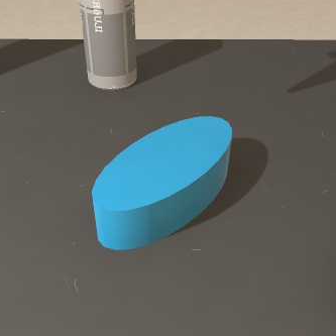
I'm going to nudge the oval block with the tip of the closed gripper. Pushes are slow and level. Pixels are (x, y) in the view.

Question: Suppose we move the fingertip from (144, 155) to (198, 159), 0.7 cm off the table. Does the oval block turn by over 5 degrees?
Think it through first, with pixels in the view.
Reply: In the view, it goes mostly right.
The center of mass is at (166, 178). Projected to the push's height, it's at (166, 191).
The push's line passes above the center of mass.
Pushing right, above the center of mass, turns it clockwise.
Answer: Yes.
